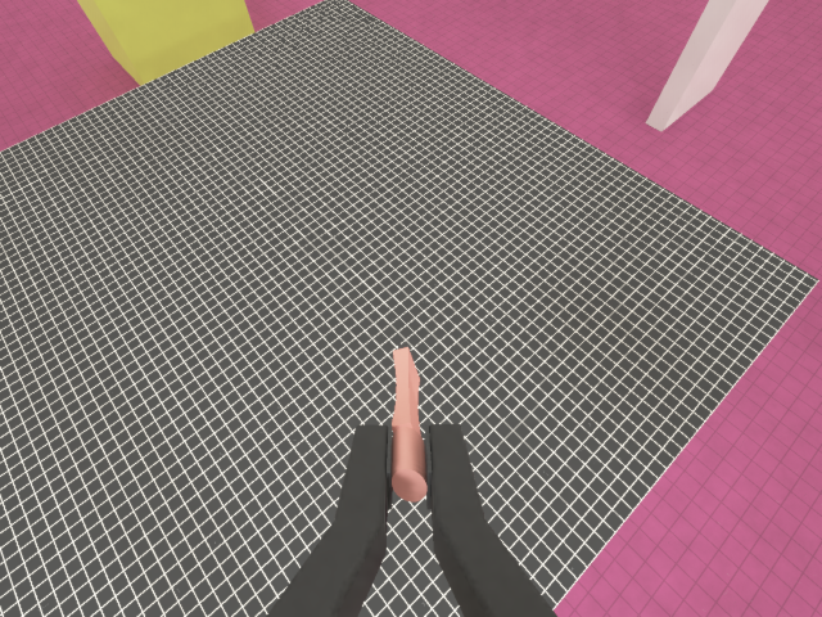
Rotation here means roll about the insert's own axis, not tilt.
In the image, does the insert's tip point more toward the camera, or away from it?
Away
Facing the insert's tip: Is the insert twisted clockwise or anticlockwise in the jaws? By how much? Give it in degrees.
16° clockwise
